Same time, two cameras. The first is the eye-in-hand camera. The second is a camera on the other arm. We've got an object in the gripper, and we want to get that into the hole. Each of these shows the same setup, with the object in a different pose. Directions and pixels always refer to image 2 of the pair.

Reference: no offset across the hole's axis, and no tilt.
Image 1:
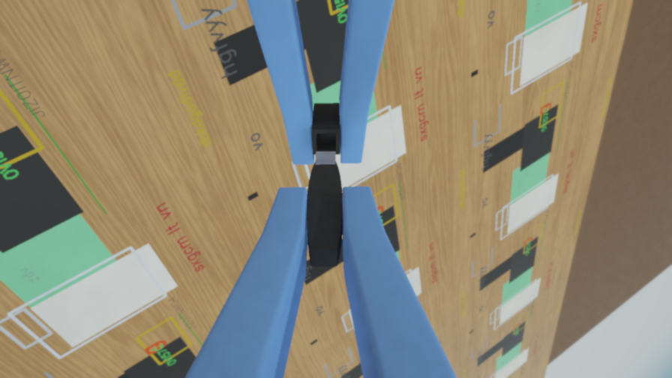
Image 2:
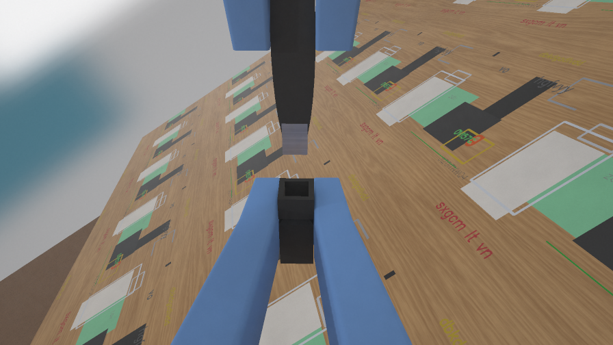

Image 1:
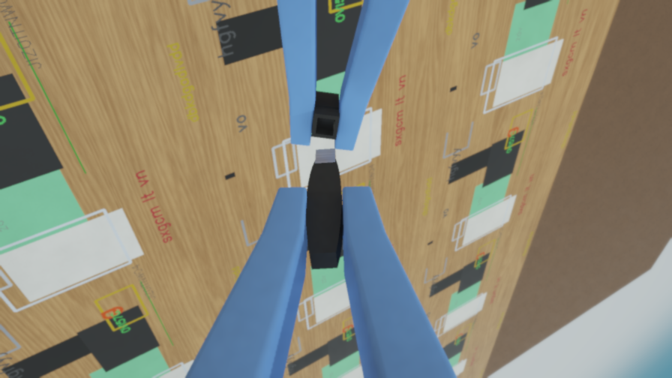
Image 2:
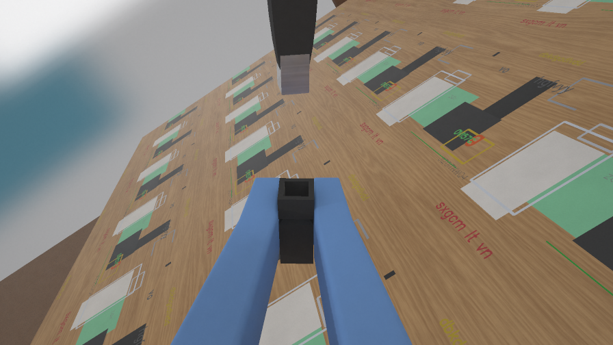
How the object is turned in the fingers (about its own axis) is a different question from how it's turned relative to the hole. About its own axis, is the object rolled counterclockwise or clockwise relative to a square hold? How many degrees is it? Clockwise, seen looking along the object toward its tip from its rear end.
4 degrees counterclockwise
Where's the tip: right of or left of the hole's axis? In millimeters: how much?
0 mm
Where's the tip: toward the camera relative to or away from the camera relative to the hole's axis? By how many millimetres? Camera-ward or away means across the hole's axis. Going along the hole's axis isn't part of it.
3 mm toward

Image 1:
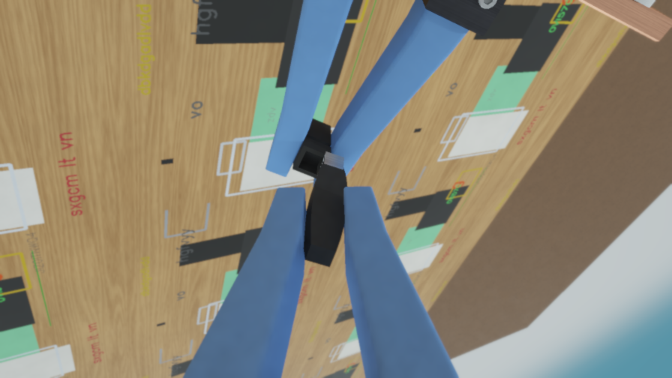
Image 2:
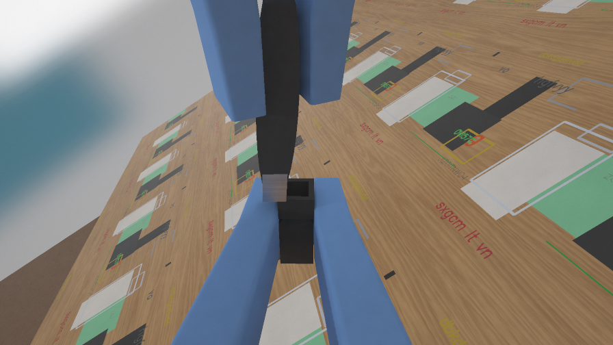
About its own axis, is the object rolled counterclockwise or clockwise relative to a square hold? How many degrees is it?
19 degrees clockwise
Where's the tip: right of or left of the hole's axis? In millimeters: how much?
6 mm left
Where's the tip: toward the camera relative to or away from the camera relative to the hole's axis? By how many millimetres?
3 mm toward
